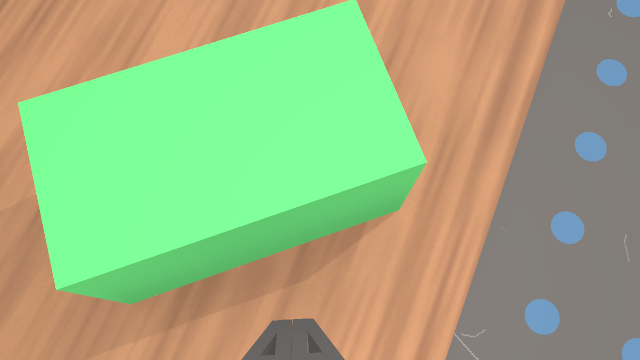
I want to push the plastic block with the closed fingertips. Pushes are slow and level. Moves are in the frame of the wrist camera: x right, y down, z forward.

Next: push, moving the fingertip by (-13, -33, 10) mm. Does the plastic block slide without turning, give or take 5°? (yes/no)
yes

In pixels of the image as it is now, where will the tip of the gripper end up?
(244, 188)

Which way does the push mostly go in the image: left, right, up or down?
up

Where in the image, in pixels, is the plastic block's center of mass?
(234, 163)

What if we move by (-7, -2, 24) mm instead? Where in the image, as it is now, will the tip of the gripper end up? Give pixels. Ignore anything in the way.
(272, 300)

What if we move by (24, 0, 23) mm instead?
(384, 308)

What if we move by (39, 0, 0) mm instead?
(461, 332)

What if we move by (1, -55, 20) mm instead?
(301, 108)

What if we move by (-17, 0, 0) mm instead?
(222, 332)

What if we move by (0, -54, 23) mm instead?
(297, 111)
